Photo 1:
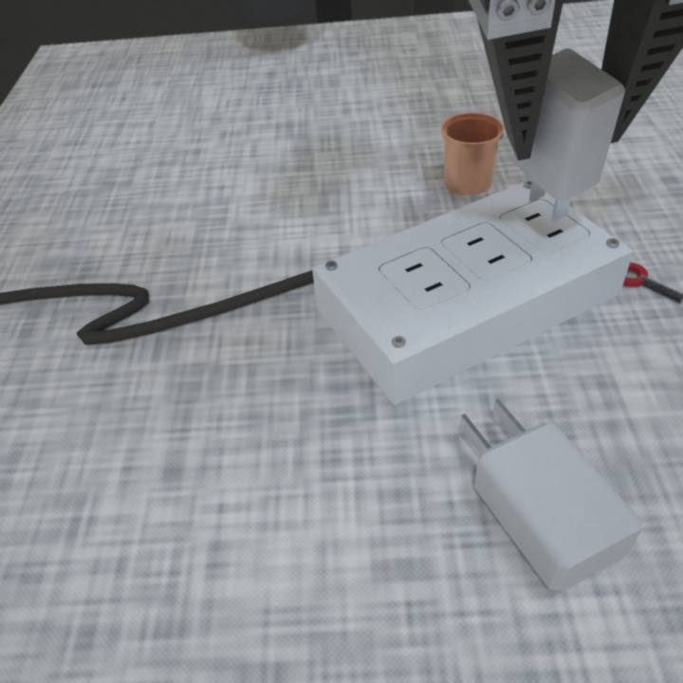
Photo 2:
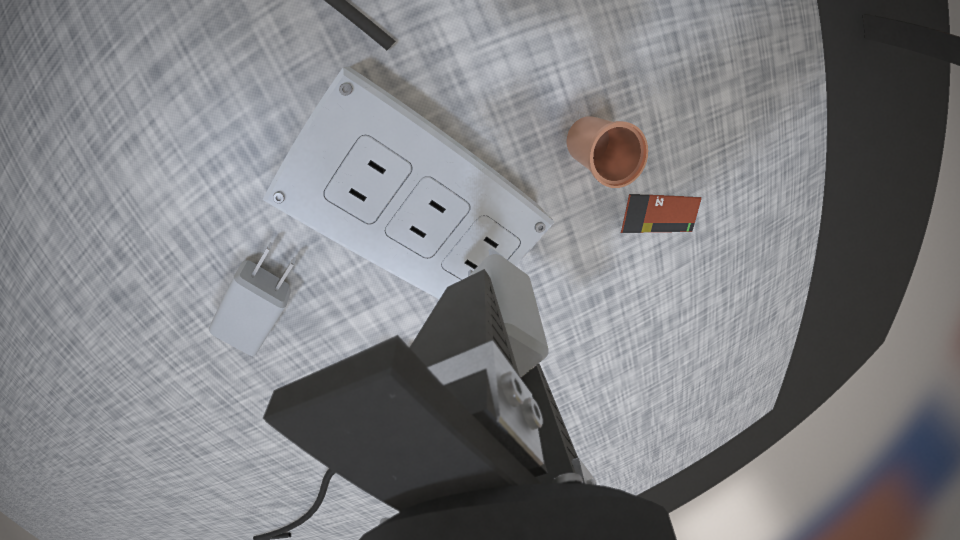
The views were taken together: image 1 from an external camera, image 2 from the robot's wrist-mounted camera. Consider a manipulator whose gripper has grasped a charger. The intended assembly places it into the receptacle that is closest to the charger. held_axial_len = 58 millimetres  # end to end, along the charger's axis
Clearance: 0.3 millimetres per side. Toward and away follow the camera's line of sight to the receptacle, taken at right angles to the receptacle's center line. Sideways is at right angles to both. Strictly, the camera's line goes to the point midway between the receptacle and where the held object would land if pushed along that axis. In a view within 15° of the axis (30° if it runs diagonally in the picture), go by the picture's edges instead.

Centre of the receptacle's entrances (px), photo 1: [543, 225]
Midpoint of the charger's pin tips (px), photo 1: [547, 208]
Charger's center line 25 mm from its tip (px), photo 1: [558, 157]
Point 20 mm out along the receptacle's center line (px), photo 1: [552, 180]
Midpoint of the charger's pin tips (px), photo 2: [485, 263]
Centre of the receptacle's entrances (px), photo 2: [481, 253]
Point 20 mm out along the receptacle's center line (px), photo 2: [493, 278]
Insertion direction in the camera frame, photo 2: [-0.21, -0.51, 0.83]
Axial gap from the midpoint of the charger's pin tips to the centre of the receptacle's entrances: 8 mm
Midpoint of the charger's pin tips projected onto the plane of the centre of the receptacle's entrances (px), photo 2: [481, 254]
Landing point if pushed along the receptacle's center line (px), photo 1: [544, 225]
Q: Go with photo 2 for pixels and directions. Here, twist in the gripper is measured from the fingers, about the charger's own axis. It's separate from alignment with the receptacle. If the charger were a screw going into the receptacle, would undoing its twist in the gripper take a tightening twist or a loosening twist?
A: It would take a tightening twist of 22 degrees.
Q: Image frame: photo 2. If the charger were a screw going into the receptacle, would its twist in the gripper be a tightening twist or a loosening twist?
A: It would be a loosening twist of 22 degrees.
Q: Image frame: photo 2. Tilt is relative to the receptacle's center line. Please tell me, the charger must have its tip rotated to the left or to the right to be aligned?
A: To the left.
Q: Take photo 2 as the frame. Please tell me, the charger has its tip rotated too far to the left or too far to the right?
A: Too far to the right.
